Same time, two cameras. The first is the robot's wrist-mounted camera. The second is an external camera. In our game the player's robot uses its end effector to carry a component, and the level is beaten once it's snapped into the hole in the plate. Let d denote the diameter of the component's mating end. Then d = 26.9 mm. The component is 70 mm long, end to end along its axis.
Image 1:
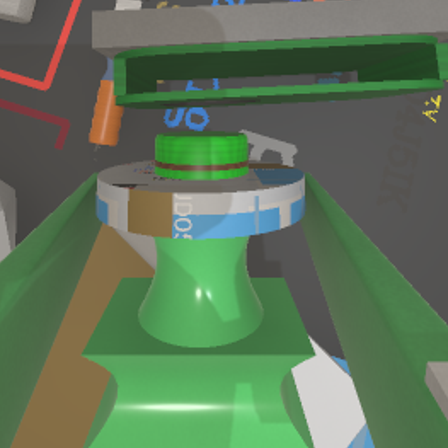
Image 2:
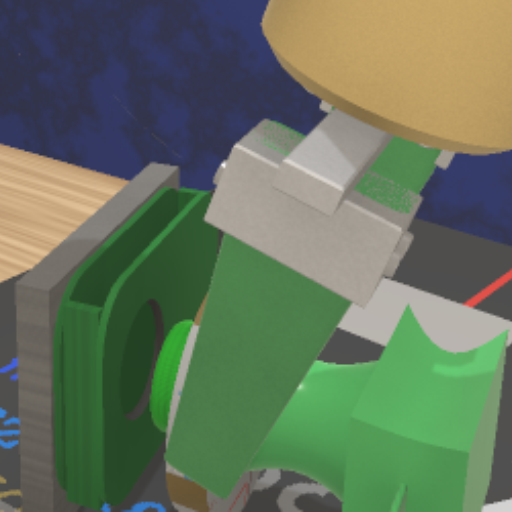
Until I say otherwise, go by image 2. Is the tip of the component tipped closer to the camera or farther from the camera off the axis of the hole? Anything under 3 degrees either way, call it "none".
none
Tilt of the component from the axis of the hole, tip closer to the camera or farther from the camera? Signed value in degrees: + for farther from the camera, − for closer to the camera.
1
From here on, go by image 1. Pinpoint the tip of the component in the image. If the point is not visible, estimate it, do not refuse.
(201, 133)
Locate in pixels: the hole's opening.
(211, 103)
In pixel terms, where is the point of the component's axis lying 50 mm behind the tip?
(201, 317)
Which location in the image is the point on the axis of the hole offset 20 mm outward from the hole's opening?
(214, 173)
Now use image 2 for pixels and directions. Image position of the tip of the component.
(171, 373)
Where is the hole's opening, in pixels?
(142, 359)
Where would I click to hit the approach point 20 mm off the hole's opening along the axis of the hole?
(220, 378)
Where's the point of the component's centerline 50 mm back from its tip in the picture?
(383, 439)
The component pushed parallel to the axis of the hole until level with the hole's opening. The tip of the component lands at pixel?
(138, 365)
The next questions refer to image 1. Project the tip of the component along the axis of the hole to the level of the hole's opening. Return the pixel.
(200, 103)
